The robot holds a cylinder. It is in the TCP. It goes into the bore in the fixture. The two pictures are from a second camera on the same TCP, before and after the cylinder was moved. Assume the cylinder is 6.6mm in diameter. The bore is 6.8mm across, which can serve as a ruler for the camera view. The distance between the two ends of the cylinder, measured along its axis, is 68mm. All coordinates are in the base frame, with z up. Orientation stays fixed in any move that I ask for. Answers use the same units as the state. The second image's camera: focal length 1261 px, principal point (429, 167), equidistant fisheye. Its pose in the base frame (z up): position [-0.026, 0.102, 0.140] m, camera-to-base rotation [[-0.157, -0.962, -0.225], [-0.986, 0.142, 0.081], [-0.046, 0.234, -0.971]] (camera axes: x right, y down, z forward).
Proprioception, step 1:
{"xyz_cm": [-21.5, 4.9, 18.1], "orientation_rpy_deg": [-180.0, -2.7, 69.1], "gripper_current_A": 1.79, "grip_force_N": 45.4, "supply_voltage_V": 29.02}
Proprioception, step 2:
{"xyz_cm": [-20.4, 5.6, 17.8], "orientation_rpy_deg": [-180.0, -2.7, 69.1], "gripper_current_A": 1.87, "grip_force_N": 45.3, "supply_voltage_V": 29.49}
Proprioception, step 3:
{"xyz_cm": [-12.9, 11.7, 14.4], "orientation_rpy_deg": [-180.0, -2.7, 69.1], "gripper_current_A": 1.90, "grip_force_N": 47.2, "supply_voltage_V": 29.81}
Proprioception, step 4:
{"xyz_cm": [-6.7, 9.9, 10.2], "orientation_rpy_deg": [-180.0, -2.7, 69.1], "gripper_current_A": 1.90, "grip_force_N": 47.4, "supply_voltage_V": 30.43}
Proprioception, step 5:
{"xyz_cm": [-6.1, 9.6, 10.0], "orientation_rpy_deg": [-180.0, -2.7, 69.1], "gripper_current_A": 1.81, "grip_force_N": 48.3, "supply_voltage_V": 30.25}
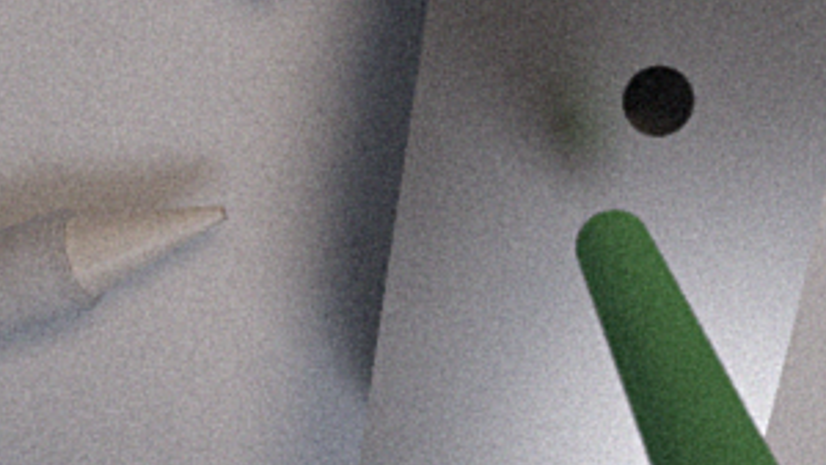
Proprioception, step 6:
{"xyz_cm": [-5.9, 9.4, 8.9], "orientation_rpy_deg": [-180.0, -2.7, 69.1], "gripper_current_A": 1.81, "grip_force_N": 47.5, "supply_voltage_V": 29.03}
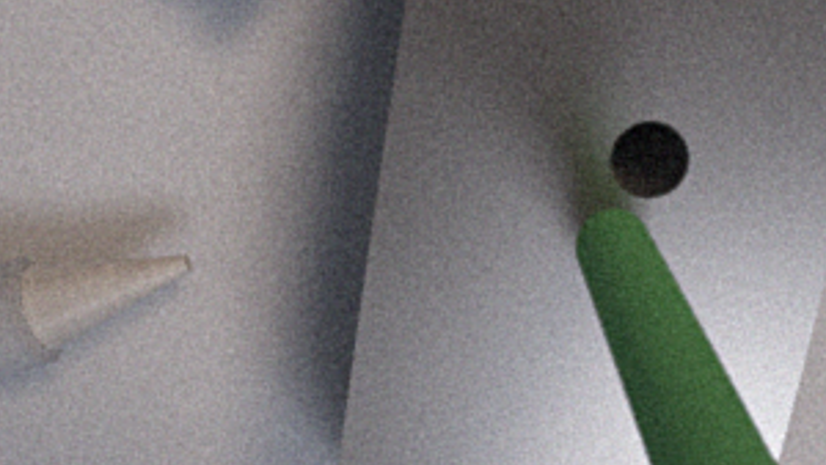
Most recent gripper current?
1.81 A
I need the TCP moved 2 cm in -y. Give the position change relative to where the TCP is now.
[0.0, -2.0, 0.0]
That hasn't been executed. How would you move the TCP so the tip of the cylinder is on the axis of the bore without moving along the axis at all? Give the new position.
[-5.2, 9.0, 8.9]
